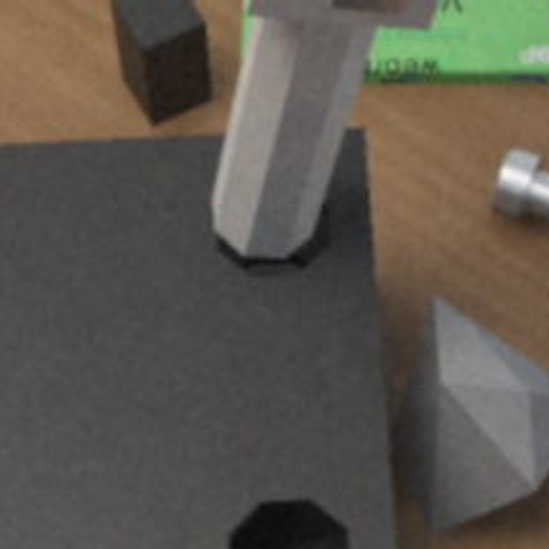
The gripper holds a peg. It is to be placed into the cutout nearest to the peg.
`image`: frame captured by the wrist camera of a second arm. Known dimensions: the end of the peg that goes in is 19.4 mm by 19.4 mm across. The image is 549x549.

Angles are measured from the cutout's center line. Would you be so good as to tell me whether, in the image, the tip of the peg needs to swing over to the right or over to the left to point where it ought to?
It needs to swing 11° over to the right.
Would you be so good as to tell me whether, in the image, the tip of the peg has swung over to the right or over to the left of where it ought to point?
It has swung 11° over to the left.
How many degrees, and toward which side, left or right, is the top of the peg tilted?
11 degrees, right
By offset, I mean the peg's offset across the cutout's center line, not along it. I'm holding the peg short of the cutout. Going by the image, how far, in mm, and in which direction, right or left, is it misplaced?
2.0 mm, left
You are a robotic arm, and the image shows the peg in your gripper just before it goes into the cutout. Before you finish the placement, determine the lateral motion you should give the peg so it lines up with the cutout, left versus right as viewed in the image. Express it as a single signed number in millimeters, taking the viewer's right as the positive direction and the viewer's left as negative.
+2.0 mm
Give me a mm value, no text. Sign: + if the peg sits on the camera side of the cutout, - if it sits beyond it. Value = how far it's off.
-1.0
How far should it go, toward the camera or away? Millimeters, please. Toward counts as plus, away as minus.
+1.0 mm
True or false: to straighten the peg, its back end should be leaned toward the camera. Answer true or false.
true
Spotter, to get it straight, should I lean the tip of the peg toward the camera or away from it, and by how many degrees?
Away from the camera, 2°
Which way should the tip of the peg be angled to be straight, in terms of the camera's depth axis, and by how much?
Away from the camera, 2°
